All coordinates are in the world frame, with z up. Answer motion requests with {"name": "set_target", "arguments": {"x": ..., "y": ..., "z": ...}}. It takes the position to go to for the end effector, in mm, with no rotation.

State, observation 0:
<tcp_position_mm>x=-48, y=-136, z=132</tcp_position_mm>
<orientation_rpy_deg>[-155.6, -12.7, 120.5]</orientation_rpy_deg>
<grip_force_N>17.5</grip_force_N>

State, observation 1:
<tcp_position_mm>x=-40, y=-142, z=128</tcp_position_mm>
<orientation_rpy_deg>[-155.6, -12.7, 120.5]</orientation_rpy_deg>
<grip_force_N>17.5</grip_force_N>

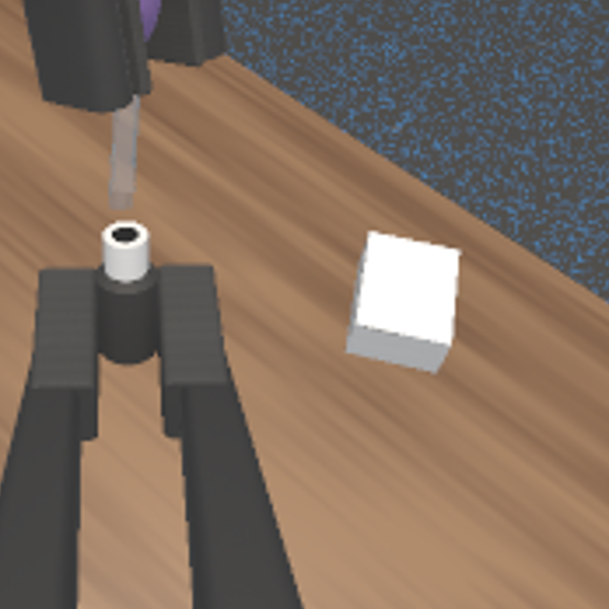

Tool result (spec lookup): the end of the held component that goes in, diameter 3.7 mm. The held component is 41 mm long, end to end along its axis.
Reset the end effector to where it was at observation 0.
{"name": "set_target", "arguments": {"x": -48, "y": -136, "z": 132}}
